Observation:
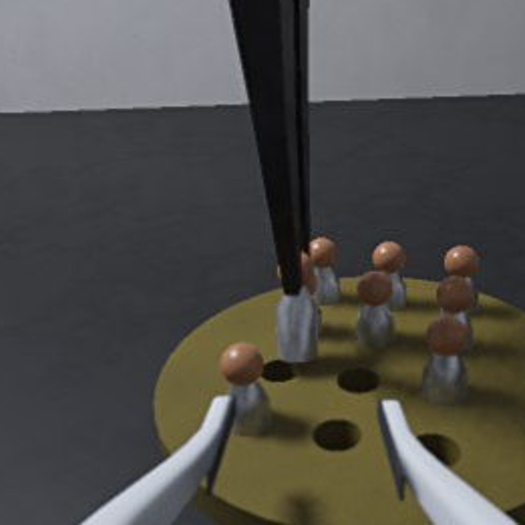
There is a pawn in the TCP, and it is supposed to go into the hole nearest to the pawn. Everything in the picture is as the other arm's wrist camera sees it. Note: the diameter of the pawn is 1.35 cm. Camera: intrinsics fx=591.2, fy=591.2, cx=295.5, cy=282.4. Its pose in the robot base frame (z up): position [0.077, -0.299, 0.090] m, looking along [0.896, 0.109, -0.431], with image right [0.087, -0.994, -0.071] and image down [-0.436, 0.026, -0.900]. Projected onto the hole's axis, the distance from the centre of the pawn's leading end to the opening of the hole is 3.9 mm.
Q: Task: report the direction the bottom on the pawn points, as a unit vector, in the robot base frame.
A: [-0.25, 0.02, -0.97]
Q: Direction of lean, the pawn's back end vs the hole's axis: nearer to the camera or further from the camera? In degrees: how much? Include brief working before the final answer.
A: Bottom at (298, 357)
20 mm back along its center line: (296, 298)
If it were straight, that would be at (293, 303)
The difference has a component of 7.0 px further from the camera
At about 1.43 px/mm, that's 7.0 / 1.43 = 4.9 mm
Its back end leans asin(4.9 / 20) = 14° that way, so its bottom points nearer to the camera
Final answer: Further, 14 degrees
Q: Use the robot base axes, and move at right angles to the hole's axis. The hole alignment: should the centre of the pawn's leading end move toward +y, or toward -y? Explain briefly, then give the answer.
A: Move to the right ≈ -6.4 mm, along [0.15, -0.99, 0.00]
Move further from the camera ≈ -1.1 mm, along [0.99, 0.15, 0.00]
y: -6.4 × -0.99 + -1.1 × 0.15 = 6.2 mm
Final answer: +y
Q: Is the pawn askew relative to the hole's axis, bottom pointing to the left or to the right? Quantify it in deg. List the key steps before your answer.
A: Bottom at (298, 357)
20 mm back along its center line: (296, 298)
If it were straight, that would be at (293, 303)
The difference has a component of 3.8 px to the right
At about 3.11 px/mm, that's 3.8 / 3.11 = 1.2 mm
Its back end leans asin(1.2 / 20) = 3° that way, so its bottom points to the left
Final answer: Left, 3 degrees
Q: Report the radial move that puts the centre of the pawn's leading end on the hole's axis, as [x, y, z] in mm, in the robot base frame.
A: [-2.0, 6.2, 0.0]
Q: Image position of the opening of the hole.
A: (280, 370)
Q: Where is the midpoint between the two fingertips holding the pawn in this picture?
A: (298, 280)
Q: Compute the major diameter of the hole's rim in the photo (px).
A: 42 px
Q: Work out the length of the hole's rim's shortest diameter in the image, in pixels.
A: 23 px
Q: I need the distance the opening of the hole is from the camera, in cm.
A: 19.9 cm
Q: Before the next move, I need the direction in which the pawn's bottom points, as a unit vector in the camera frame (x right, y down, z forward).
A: [0.02, 0.98, 0.19]
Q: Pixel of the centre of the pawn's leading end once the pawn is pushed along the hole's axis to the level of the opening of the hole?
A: (298, 366)
